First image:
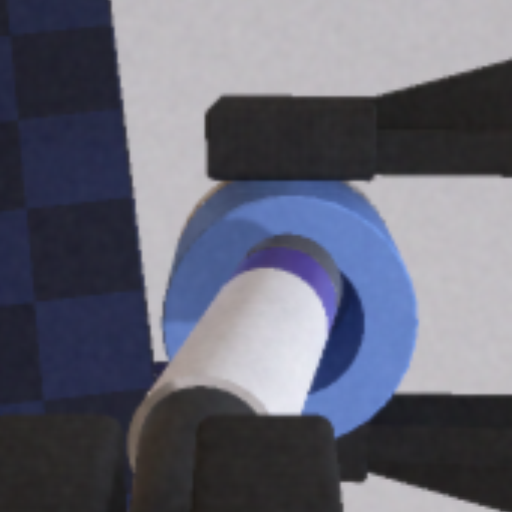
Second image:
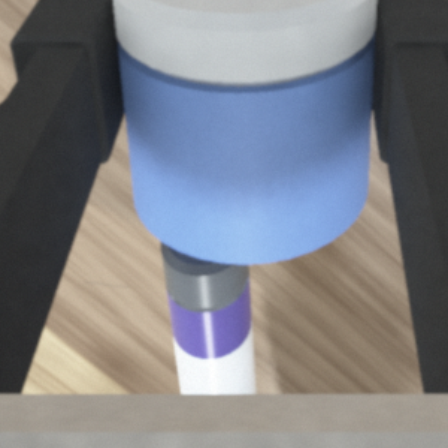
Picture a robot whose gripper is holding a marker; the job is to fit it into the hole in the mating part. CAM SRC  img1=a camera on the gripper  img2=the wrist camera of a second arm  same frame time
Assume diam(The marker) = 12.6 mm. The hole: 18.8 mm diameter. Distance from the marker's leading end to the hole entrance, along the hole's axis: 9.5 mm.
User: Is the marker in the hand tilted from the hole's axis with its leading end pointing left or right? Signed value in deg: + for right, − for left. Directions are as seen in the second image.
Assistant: -1
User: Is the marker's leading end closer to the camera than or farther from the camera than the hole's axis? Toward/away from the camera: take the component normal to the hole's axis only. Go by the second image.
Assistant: farther
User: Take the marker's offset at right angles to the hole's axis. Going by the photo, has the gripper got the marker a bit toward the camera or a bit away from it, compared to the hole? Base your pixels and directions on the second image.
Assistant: A bit away from the camera, 1.2 mm.
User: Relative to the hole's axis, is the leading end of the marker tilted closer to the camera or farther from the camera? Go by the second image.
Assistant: closer
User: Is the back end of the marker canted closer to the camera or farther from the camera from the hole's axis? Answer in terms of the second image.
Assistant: farther
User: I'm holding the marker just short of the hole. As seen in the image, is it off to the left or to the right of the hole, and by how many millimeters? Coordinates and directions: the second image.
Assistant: To the left, 7.2 mm
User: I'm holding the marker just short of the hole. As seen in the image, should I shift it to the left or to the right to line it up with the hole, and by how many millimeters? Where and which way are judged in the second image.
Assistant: To the right, 7.2 mm
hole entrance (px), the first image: [289, 325]
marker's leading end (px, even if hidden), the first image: [289, 285]
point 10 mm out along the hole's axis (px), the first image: [291, 346]
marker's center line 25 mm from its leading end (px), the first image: [261, 339]
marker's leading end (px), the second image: [203, 234]
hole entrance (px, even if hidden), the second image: [251, 181]
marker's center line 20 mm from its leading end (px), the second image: [212, 322]
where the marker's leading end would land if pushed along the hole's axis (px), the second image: [200, 180]
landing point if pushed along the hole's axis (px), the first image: [287, 268]
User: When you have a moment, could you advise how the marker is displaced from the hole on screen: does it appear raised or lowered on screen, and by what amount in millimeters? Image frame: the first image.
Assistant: Raised, 7.2 mm
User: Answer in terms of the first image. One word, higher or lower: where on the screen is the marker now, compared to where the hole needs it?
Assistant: higher
